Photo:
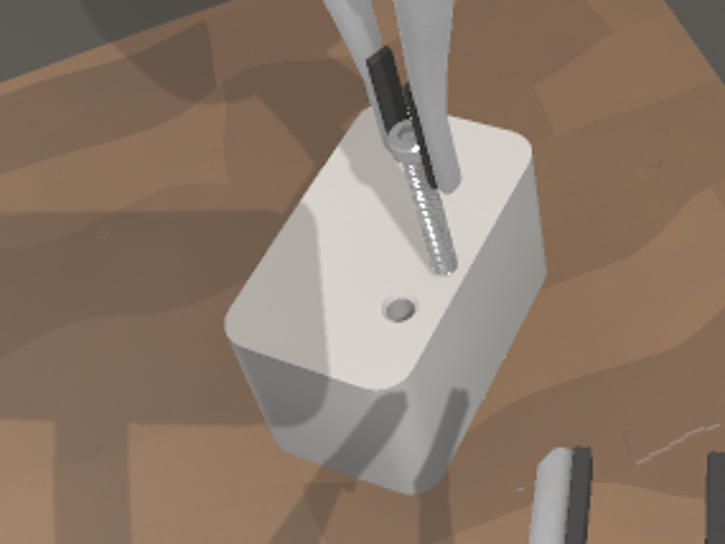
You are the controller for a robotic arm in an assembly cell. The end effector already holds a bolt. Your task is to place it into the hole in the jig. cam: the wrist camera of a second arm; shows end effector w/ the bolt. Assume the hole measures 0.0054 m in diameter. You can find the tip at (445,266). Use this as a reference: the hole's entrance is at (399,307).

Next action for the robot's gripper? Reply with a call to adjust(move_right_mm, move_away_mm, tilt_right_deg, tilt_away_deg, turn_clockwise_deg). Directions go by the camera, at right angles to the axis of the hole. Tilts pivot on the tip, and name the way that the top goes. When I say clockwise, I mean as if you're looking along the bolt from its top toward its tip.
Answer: adjust(-10.3, -3.8, 2, 1, 0)
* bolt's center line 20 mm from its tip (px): (426,198)
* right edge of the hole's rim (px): (413,303)
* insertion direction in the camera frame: [0.02, 0.61, 0.79]
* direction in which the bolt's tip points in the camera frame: [0.05, 0.59, 0.80]
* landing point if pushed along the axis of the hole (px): (448,278)
